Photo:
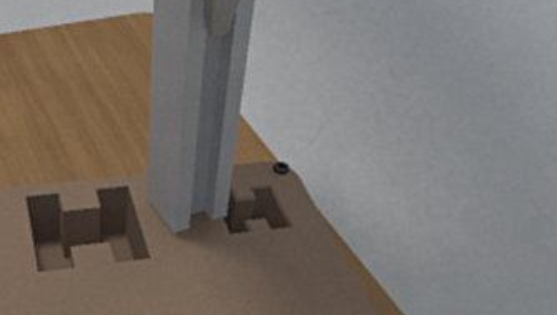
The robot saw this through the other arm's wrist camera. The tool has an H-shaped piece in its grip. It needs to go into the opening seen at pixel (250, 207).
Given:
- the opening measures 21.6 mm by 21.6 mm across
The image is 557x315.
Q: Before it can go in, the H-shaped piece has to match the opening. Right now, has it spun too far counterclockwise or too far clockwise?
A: counterclockwise
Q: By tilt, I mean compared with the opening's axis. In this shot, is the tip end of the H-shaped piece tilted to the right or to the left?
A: It's tilted to the right.
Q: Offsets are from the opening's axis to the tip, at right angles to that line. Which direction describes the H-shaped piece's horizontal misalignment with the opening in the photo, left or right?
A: Left
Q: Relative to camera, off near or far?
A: Near
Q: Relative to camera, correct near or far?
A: Far
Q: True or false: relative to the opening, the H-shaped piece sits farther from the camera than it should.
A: False
